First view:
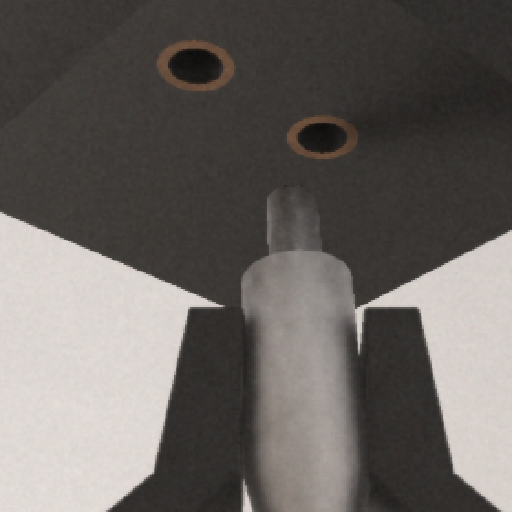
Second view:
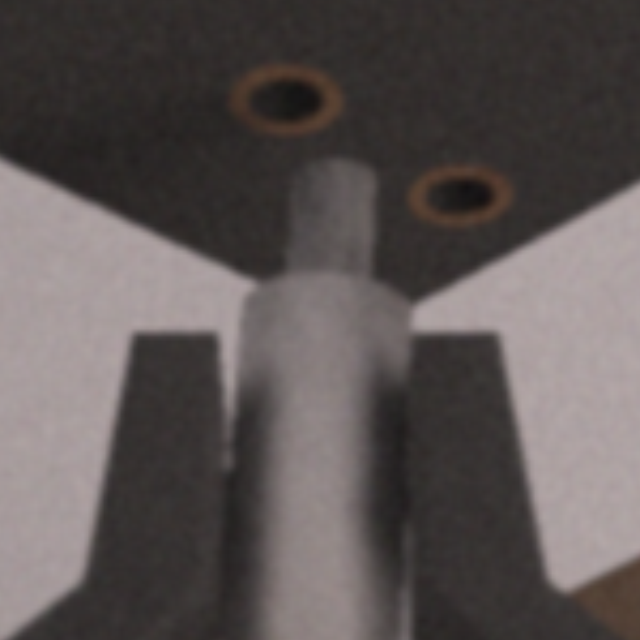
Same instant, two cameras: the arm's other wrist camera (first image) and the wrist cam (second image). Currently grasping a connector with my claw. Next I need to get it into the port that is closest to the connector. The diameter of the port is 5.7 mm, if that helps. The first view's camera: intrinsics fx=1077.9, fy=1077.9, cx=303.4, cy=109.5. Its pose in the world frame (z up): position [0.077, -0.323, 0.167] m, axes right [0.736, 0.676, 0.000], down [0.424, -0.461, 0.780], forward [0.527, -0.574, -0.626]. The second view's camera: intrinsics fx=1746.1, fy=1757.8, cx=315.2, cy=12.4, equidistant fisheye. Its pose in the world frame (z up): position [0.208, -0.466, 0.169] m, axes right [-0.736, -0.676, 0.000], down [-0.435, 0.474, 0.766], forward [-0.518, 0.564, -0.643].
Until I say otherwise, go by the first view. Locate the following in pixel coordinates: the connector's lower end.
[291, 195]

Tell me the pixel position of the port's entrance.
[322, 137]

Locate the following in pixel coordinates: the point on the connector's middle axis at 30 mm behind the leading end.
[307, 460]

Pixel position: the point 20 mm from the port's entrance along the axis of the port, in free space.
[324, 296]

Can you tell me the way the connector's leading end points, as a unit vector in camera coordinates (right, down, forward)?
[-0.05, -0.75, 0.66]

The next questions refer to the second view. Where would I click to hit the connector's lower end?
[335, 170]

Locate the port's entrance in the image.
[286, 100]

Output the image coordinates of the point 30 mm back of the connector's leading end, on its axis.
[310, 593]

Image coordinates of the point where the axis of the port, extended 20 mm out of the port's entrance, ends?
[283, 348]

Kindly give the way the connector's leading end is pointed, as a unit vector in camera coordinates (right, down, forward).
[0.05, -0.80, 0.60]

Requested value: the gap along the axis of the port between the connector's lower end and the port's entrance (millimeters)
6.9 mm

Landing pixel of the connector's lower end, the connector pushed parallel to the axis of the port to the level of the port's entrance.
[334, 90]

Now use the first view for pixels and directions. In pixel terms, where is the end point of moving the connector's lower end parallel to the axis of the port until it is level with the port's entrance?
[292, 144]

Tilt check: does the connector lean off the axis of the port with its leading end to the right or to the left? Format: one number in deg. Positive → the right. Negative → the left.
-3

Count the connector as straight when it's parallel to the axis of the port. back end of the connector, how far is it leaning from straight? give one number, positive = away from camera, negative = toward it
-3°

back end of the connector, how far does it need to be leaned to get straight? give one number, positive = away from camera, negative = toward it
+3°

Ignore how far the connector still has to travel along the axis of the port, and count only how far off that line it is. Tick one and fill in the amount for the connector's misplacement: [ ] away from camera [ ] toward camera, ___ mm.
Away from camera, 1.2 mm
